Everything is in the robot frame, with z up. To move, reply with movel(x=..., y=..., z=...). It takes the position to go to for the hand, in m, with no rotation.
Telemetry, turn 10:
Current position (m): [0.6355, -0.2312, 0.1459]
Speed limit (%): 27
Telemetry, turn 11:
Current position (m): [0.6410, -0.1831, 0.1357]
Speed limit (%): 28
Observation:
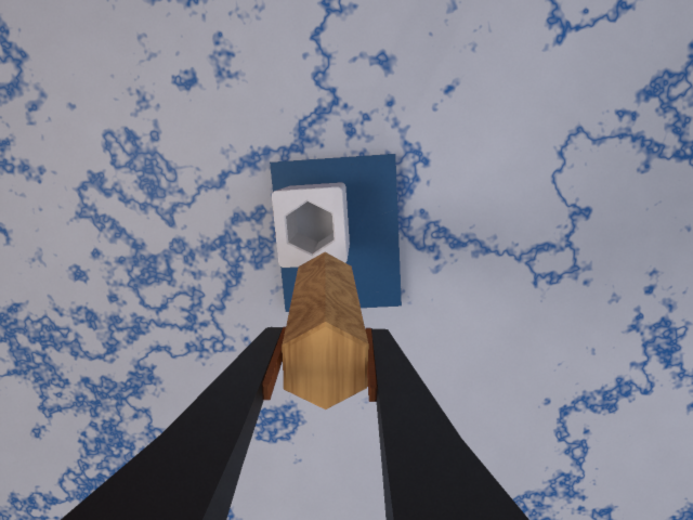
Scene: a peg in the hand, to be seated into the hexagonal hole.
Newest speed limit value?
28%
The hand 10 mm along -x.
movel(x=0.6310, y=-0.1831, z=0.1357)
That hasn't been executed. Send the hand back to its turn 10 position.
movel(x=0.6355, y=-0.2312, z=0.1459)
